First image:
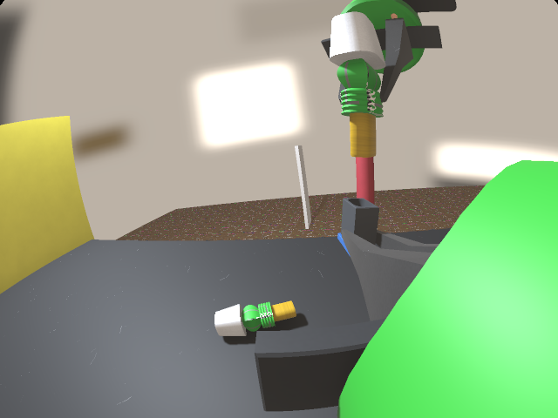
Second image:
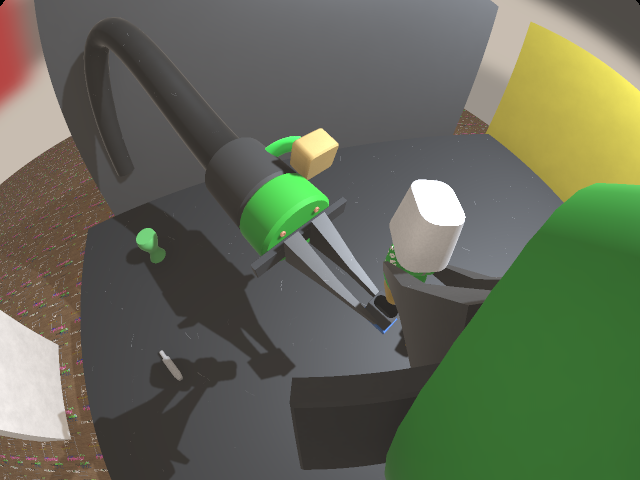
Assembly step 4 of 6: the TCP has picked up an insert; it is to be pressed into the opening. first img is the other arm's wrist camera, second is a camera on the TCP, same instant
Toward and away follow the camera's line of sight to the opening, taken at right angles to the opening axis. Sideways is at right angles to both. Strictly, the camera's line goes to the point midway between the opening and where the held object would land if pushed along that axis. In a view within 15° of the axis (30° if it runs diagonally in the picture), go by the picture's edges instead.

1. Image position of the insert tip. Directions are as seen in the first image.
(363, 156)

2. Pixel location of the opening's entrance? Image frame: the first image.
(360, 202)

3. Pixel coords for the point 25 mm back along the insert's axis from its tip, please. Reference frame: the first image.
(362, 108)

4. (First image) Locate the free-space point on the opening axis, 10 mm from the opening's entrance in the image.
(361, 184)

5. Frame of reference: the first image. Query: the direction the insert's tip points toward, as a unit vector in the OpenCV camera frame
[0.06, 0.94, 0.34]

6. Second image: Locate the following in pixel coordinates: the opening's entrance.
(386, 306)

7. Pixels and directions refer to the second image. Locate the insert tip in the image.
(392, 290)

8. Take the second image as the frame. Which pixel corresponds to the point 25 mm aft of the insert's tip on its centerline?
(404, 270)

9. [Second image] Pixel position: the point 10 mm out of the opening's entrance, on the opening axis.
(389, 301)

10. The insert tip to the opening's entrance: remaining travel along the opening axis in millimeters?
25.2 mm

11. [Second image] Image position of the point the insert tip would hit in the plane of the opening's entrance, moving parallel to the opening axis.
(383, 304)

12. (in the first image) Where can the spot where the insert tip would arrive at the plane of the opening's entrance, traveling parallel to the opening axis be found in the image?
(361, 203)

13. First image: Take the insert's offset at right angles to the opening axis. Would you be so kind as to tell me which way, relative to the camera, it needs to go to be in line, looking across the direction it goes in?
Away from the camera

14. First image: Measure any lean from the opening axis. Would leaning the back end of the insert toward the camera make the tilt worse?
Yes

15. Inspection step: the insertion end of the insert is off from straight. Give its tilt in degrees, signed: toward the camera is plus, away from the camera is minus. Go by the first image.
-3.1°

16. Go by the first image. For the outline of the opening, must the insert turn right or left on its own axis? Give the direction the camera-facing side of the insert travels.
Right

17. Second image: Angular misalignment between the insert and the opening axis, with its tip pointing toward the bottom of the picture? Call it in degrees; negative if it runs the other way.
3.1

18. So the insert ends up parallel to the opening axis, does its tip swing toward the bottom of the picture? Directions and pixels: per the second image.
No
